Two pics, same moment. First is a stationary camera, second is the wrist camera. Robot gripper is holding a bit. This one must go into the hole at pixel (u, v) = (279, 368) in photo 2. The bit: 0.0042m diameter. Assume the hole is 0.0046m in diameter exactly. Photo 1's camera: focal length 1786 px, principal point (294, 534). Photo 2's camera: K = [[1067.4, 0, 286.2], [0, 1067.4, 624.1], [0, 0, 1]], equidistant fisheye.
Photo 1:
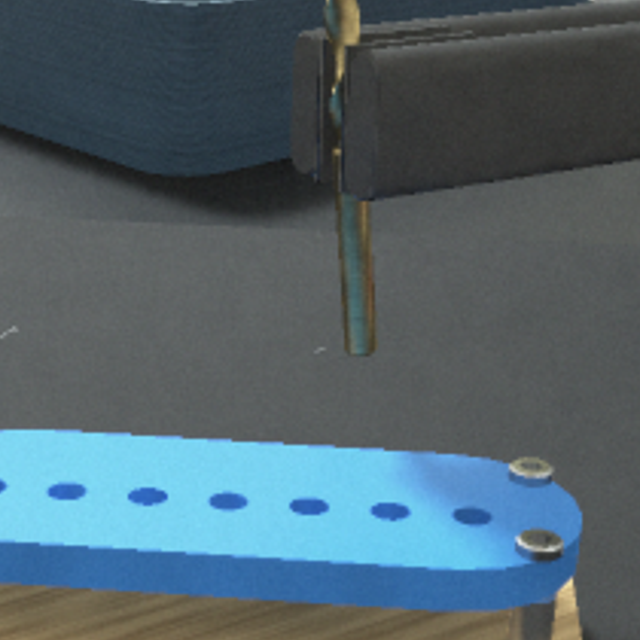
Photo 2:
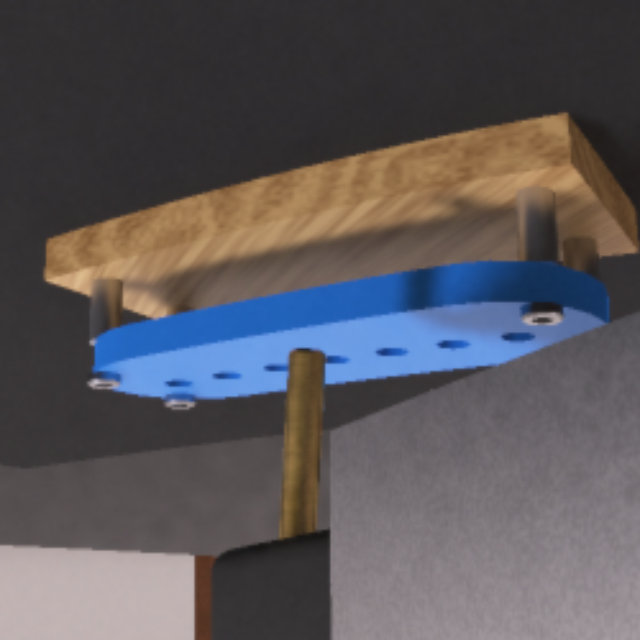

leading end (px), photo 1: (361, 351)
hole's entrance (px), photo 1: (147, 496)
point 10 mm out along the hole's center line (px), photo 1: (147, 416)
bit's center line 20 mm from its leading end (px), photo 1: (352, 201)
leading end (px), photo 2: (307, 350)
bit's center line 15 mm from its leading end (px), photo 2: (300, 484)
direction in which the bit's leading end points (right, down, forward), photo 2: [0.05, -0.99, -0.11]
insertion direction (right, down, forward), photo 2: [0.00, -1.00, 0.00]
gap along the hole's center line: 7.4 mm
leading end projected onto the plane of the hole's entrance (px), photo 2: (307, 288)
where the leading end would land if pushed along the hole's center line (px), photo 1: (358, 404)
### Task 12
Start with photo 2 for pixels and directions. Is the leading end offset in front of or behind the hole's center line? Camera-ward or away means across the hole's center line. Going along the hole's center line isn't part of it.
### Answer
in front
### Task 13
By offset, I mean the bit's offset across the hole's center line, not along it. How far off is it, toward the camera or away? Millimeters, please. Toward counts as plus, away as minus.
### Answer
+38.3 mm
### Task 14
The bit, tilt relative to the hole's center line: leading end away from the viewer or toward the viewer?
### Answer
toward
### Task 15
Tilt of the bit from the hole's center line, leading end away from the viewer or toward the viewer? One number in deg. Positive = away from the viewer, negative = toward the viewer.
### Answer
-6
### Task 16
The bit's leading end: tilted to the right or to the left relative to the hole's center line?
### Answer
right
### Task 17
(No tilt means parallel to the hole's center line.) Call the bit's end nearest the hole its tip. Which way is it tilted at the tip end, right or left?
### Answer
right
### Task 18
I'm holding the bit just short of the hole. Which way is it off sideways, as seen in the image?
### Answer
Right.
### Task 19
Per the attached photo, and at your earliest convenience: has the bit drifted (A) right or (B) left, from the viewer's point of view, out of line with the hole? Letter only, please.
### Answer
A
